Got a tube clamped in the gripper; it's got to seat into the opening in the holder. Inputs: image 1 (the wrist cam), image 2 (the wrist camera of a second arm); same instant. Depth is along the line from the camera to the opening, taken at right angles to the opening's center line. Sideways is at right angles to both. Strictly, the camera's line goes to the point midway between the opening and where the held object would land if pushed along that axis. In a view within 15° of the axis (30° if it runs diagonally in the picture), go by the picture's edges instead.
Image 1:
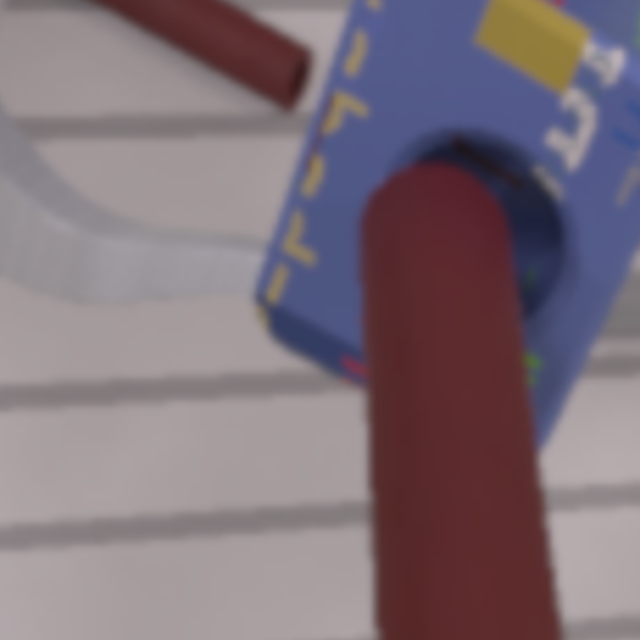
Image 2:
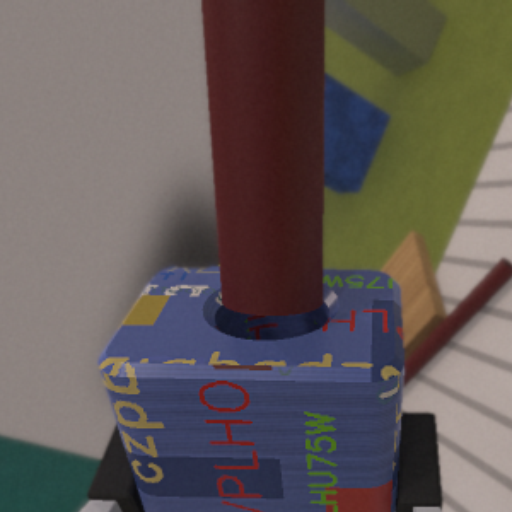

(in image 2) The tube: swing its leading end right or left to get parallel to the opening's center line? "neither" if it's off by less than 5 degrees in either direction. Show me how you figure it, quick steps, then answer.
Leading end at [273, 300]
30 mm back along its center line: [265, 58]
If it were straight, that would be at [250, 60]
The difference has a component of 16.1 px right
At about 8.71 px/mm, that's 16.1 / 8.71 = 1.8 mm
Its tail end leans asin(1.8 / 30) = 3° that way, so its leading end points left
Final answer: neither

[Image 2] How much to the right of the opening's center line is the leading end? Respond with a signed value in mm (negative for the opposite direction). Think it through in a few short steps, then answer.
Leading end at [273, 300], opening at [271, 304]
Gap along the axis ≈ 2.5 mm
Pushed straight in, it lands at [274, 316]
Its miss has a component of 1.7 px right
Scale that way ≈ 6.84 px/mm
Offset = 1.7 / 6.84 = 0.2 mm
Final answer: 0.2

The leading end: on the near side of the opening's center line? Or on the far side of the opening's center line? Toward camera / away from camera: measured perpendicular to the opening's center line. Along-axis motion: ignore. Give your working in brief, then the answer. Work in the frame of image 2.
Image 2: leading end at [273, 300], opening at [271, 304]
Image 1: leading end at [434, 242], opening at [475, 243]
Let g be the gap along the axis, d the offset away from image 2's camera, and s the offset to the right in image 2
s ≈ 0.2 mm
In image 2 it looks 0.5 mm out along the axis: 0.88 g + 0.47 d = 0.5
In image 1 it looks -3.5 mm across the axis (right is positive): 0.99 d + 0.16 s = -3.5
Solving: g = 2.5 mm, d = -3.6 mm
Final answer: near side

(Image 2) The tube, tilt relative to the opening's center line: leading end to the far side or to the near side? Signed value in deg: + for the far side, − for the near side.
-12
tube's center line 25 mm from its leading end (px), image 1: [447, 377]
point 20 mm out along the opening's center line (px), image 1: [445, 321]
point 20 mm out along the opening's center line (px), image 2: [258, 166]
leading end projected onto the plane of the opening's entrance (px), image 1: [438, 232]

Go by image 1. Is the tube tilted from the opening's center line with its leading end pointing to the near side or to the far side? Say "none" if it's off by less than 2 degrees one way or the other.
none
